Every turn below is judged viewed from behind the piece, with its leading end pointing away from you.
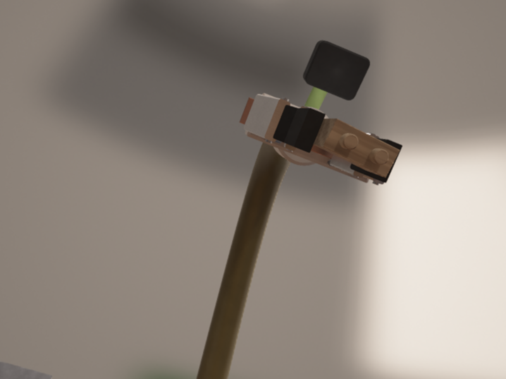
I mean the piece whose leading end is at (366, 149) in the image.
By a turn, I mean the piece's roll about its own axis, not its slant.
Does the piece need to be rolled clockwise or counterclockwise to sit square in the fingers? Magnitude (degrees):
clockwise, 4°
